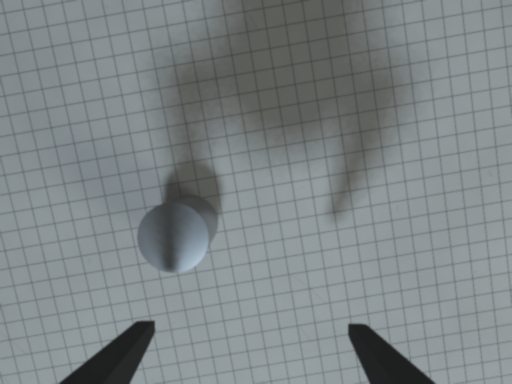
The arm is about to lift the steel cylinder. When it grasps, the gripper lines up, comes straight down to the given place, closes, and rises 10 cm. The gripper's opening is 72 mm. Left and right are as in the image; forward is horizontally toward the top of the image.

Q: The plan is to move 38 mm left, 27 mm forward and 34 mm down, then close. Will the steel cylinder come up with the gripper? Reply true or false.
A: true
